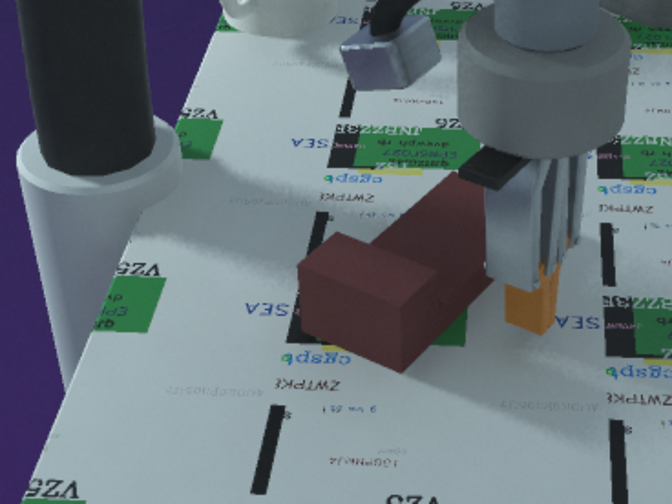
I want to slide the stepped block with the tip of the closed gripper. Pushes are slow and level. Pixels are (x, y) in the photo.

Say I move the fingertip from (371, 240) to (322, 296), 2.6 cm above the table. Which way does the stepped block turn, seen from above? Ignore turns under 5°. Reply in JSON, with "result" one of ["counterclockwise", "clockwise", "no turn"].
{"result": "counterclockwise"}
